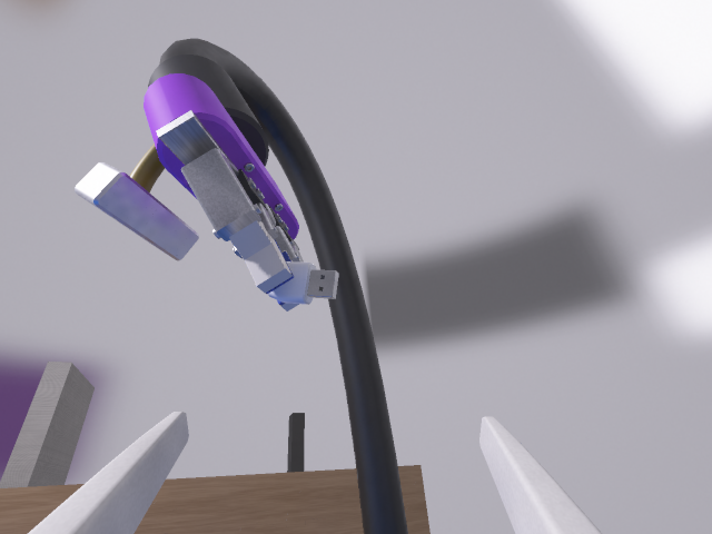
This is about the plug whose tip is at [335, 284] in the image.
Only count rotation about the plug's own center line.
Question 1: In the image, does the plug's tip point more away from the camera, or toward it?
Toward
